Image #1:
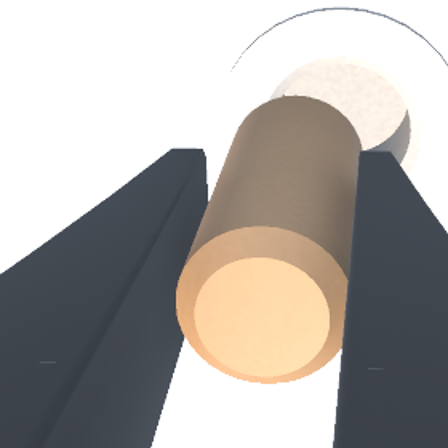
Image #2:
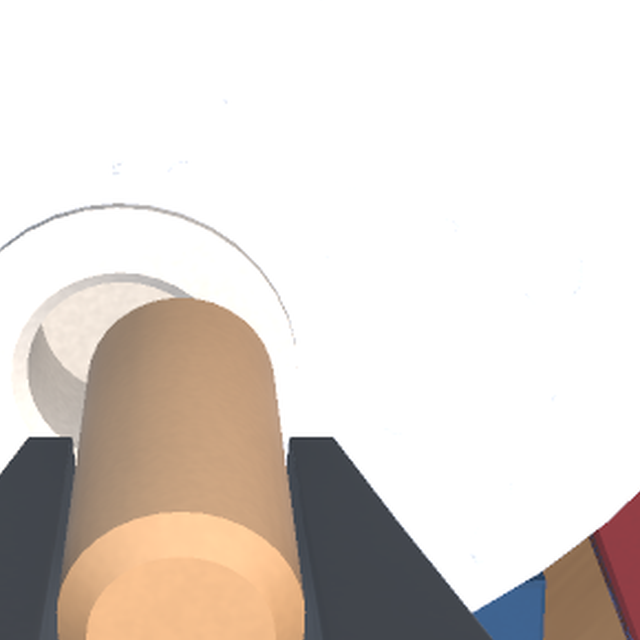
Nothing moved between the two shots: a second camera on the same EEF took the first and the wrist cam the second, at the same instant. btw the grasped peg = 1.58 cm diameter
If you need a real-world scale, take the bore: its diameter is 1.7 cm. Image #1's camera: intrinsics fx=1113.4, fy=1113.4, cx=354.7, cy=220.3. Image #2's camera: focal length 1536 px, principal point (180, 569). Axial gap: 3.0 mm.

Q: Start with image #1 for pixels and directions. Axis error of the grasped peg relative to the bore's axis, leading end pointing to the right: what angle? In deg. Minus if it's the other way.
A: 0
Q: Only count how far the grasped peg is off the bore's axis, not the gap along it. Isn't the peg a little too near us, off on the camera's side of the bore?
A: No
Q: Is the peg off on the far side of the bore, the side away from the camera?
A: Yes
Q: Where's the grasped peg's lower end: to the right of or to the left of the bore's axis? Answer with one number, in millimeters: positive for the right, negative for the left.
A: -4.8
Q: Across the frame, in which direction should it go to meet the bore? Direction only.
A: right
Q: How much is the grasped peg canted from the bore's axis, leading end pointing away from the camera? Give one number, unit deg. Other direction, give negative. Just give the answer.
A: 0
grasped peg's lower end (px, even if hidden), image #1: (298, 153)
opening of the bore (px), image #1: (341, 133)
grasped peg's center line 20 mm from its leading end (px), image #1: (283, 220)
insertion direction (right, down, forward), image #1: [0.03, -0.40, 0.91]
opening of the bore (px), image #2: (122, 379)
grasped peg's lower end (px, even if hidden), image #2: (180, 377)
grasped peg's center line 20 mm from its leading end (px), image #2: (180, 484)
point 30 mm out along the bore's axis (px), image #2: (109, 548)
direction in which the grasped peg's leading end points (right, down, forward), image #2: [0.00, -0.50, 0.86]
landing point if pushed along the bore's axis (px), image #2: (180, 363)
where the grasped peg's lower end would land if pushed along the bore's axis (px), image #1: (300, 144)
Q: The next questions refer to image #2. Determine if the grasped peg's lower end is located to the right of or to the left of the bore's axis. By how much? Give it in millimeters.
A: 5.0 mm right
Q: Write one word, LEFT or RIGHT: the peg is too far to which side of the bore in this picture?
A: RIGHT
